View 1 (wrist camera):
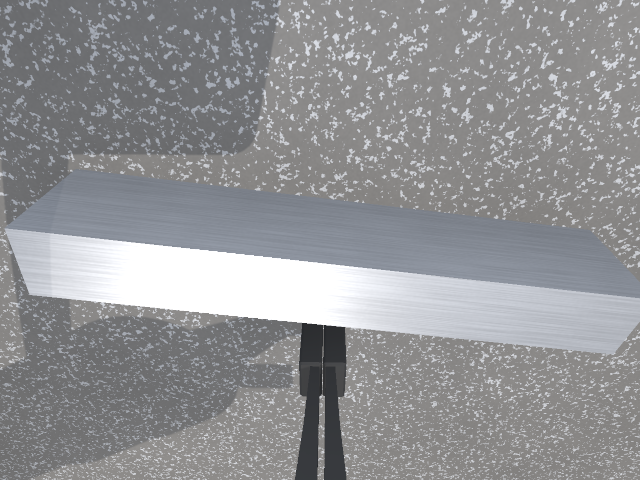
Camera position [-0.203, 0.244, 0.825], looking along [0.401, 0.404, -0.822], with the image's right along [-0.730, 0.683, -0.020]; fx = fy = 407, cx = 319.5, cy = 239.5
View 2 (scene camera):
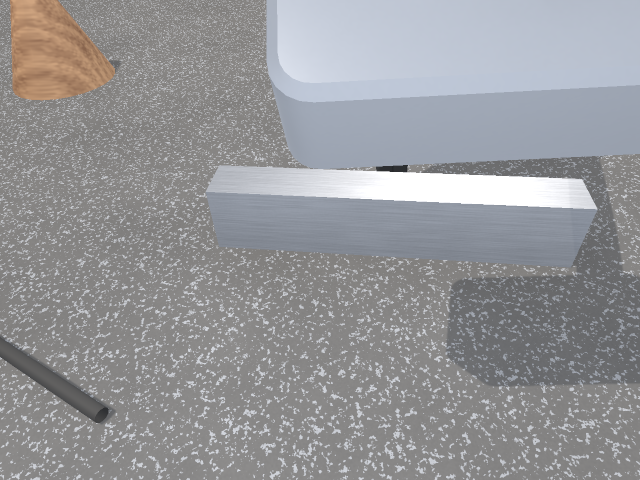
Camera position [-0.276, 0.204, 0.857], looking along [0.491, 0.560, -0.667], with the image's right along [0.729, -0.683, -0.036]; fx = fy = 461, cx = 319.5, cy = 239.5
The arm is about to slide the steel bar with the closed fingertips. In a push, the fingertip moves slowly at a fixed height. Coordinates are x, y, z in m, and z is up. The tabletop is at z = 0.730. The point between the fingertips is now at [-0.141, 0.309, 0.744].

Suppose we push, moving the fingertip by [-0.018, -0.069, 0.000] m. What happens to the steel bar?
It slides, and turns clockwise by about 30° (seen from above).
